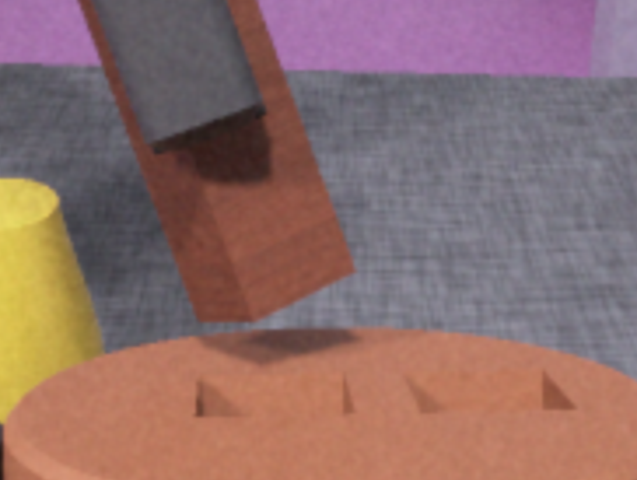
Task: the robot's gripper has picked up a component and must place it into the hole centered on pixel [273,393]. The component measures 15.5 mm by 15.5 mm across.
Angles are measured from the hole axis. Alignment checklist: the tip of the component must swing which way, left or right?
left
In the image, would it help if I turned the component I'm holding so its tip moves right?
No
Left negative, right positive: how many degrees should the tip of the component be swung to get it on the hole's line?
-20°
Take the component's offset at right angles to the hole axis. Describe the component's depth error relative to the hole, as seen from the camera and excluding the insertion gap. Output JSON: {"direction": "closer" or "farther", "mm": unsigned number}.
{"direction": "farther", "mm": 14.9}
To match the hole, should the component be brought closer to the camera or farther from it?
Closer
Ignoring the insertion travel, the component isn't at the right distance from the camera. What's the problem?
It's too far from the camera.
